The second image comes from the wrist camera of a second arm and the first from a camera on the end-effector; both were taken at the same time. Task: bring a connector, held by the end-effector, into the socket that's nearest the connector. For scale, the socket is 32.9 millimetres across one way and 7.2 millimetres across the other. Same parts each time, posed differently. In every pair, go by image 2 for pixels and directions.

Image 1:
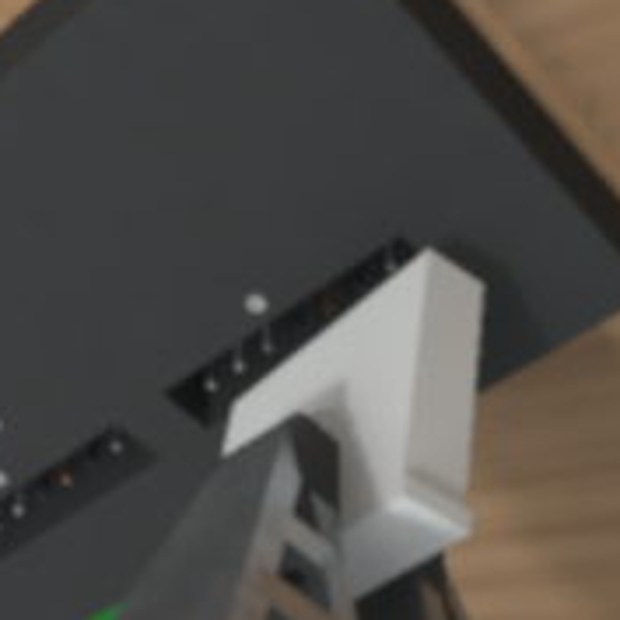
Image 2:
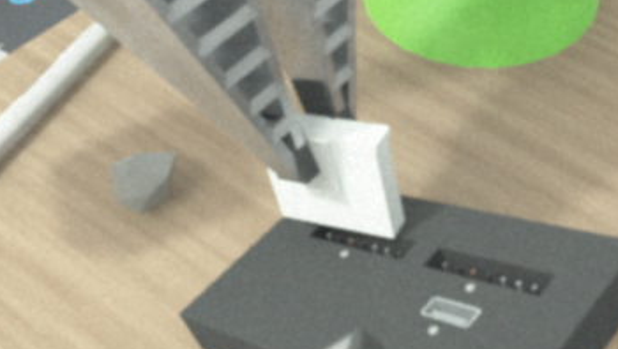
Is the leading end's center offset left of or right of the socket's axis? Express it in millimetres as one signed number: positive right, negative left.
-2.0
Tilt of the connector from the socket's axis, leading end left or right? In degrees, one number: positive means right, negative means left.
-7
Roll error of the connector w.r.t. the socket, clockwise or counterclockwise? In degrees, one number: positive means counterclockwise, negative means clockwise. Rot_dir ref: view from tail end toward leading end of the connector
12
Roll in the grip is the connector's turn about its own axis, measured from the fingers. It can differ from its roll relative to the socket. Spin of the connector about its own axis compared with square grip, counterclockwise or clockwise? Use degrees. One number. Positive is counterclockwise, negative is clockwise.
12

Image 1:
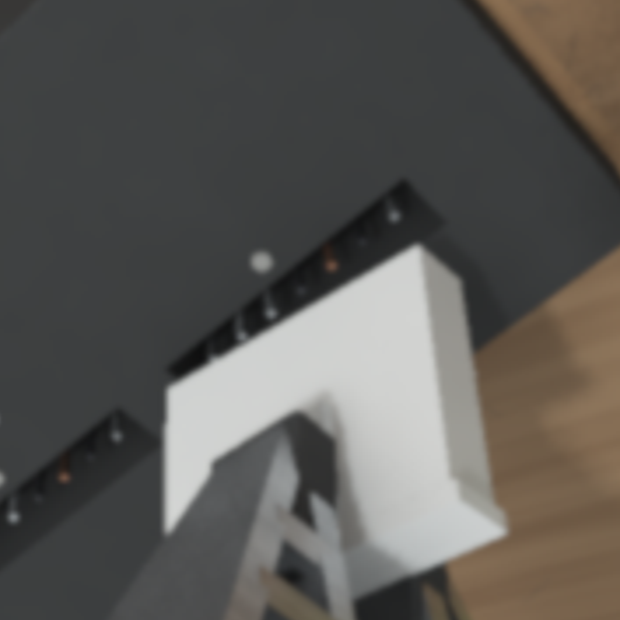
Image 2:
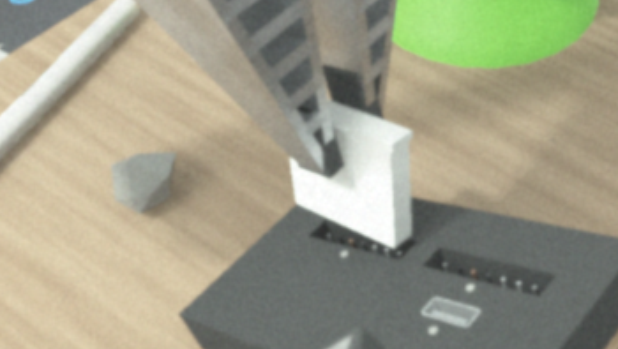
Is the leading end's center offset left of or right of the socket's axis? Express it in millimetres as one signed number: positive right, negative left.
0.1
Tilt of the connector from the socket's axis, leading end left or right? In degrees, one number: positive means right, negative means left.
-16
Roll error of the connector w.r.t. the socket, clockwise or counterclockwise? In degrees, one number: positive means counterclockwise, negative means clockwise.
0
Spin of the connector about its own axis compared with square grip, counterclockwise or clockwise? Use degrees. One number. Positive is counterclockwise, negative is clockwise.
-1

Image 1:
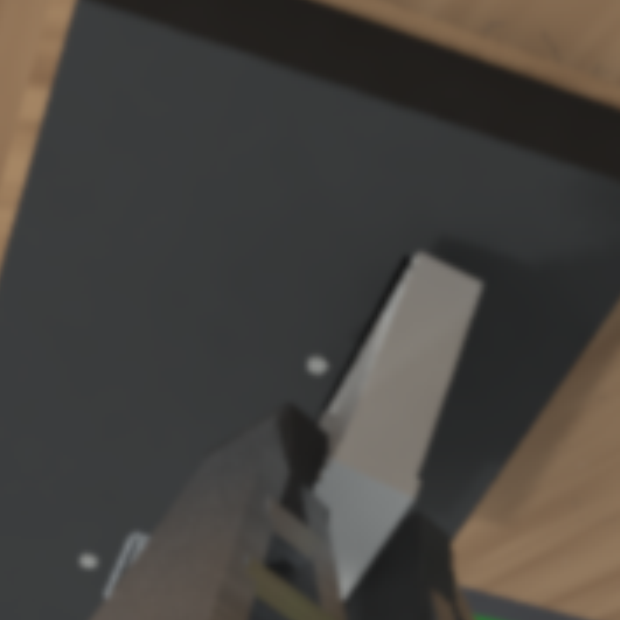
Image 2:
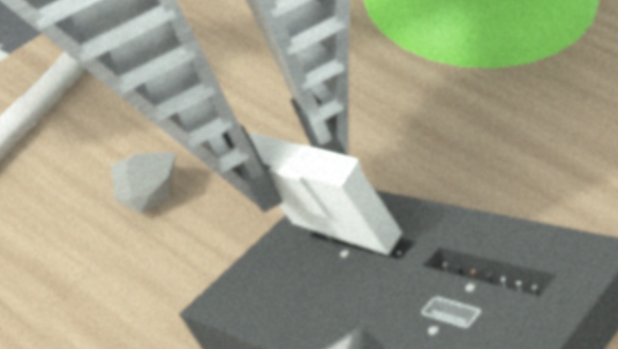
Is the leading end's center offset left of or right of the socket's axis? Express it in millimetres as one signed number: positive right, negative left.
-2.3
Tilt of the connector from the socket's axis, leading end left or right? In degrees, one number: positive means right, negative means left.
8
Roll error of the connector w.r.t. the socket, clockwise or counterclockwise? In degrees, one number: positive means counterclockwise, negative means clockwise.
1
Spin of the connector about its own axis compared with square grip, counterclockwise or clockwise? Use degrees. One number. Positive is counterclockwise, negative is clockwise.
30

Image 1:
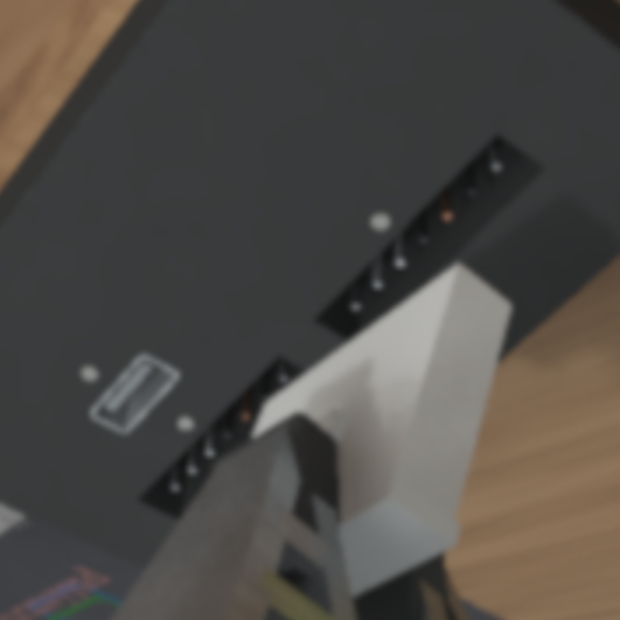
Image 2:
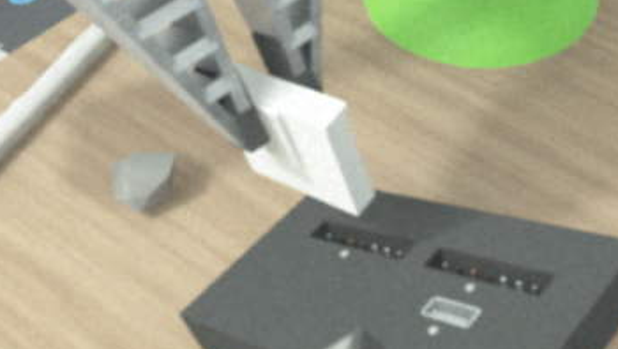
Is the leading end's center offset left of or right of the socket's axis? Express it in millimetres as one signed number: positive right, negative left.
-5.0
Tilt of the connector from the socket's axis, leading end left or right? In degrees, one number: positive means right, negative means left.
-1
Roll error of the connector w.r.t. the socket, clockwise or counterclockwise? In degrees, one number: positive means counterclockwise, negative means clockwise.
-1
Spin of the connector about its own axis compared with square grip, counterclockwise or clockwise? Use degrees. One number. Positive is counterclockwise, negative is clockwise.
13
